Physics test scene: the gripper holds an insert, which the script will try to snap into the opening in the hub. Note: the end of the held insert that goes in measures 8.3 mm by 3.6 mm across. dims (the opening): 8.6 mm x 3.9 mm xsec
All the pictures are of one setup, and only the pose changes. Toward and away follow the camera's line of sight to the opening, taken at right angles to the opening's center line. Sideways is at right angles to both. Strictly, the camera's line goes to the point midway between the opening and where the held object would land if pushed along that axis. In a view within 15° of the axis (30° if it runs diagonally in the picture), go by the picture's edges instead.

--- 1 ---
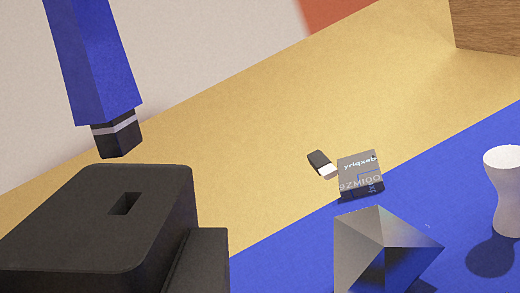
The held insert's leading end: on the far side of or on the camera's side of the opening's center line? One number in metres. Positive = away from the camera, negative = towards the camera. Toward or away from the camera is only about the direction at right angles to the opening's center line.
-0.0102
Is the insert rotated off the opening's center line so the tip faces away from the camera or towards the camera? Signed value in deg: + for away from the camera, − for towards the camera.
-8
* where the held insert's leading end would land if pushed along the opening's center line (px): (139, 228)
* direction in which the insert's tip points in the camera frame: [0.14, 0.92, 0.36]

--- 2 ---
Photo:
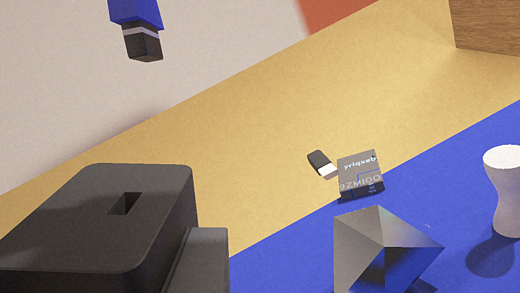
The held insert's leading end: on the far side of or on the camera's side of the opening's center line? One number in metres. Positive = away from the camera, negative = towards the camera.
0.0041
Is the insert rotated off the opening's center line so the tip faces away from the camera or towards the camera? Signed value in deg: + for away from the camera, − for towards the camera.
-18
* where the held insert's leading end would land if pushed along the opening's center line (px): (166, 185)
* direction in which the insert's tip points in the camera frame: [0.16, 0.97, 0.19]
